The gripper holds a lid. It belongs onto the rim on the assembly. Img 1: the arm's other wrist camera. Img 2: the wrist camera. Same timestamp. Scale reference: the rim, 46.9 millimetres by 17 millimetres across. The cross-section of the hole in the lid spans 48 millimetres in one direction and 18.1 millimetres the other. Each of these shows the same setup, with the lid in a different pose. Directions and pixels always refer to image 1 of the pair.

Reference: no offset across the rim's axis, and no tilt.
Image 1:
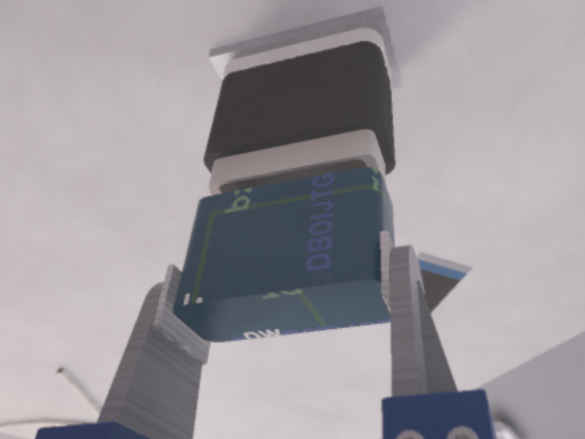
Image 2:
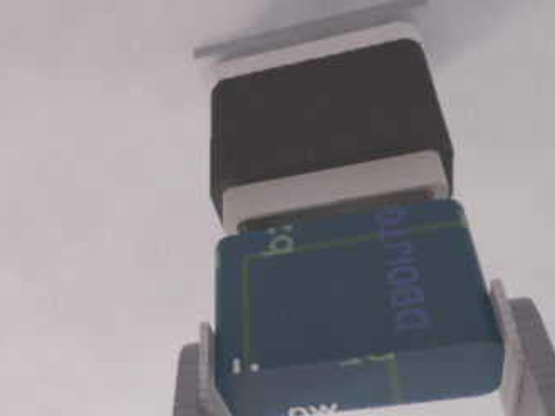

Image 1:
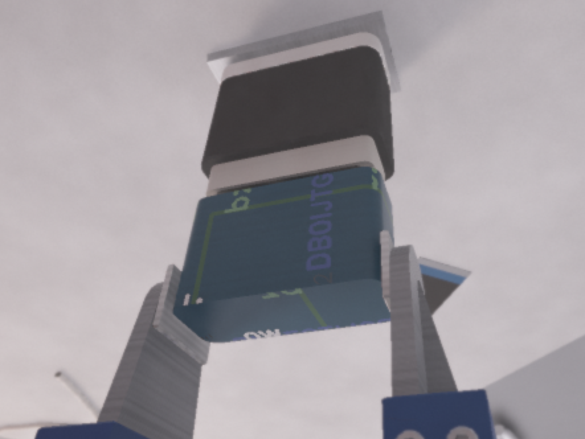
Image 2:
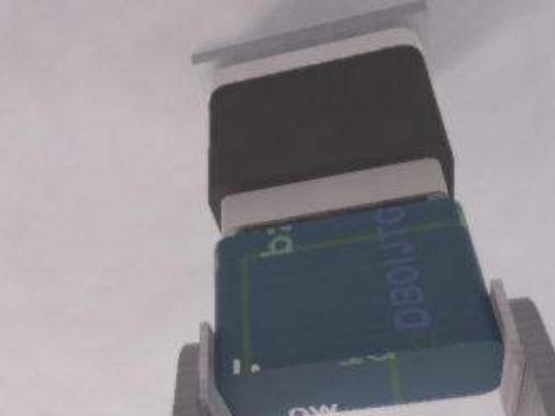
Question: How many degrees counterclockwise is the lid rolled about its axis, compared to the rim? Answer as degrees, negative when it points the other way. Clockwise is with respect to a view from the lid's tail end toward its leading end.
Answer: 0.0
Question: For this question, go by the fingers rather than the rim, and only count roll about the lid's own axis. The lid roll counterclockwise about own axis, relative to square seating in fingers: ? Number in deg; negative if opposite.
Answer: 0.0
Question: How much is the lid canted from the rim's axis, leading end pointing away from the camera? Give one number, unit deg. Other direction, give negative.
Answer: +0.2
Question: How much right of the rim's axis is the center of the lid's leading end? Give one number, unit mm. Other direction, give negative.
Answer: +0.1
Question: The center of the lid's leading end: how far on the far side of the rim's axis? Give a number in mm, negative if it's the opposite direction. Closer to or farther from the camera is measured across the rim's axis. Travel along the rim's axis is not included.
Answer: 0.0
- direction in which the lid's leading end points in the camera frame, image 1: [0.00, -0.79, 0.61]
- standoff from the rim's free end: 3.4 mm

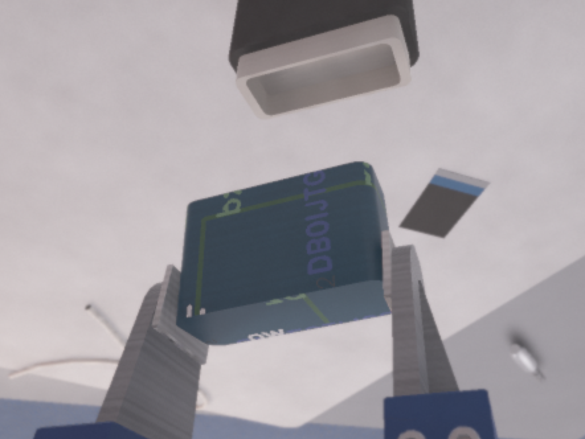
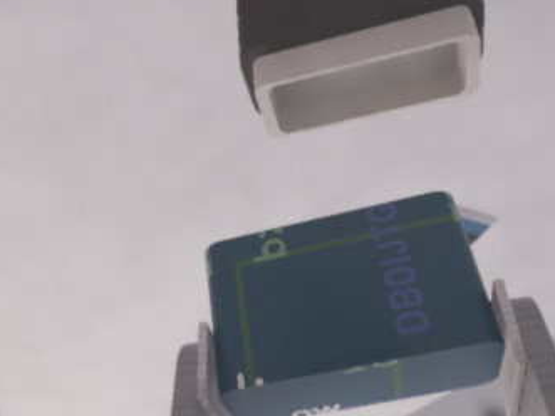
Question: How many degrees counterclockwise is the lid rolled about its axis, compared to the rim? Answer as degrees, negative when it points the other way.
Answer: -1.7
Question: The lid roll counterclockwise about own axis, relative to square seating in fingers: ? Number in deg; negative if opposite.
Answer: -0.1
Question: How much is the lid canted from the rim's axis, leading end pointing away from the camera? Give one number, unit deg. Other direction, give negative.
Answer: -0.3
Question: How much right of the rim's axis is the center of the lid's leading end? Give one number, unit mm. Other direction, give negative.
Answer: -8.5
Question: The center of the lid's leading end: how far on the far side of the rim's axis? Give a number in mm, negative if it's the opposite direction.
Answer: +13.9
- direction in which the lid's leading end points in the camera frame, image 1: [-0.09, -0.84, 0.53]
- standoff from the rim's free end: 31.3 mm

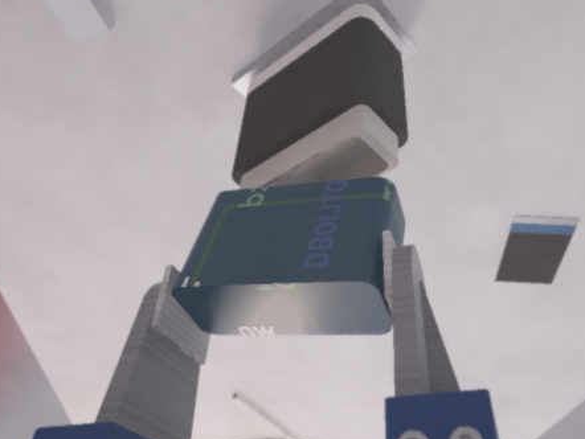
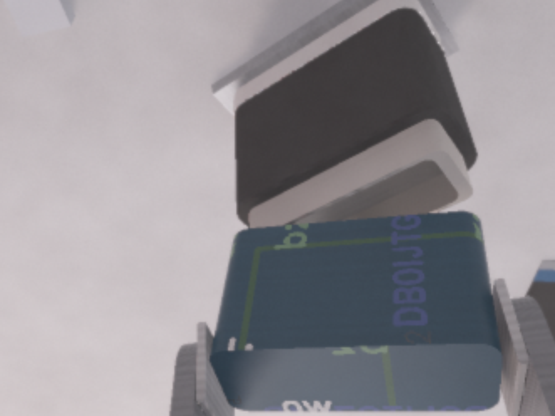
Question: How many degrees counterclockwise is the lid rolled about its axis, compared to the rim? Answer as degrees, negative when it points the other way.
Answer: -23.0
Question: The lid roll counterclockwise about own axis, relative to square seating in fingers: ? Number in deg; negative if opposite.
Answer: -0.5
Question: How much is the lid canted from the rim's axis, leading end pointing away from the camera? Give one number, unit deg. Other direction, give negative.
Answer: +4.3
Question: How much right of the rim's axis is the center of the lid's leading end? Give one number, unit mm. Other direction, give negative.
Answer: -0.8
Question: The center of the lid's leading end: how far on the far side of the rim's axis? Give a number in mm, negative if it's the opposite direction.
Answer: +2.3
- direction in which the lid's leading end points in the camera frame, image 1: [0.16, -0.73, 0.67]
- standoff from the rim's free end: 7.7 mm
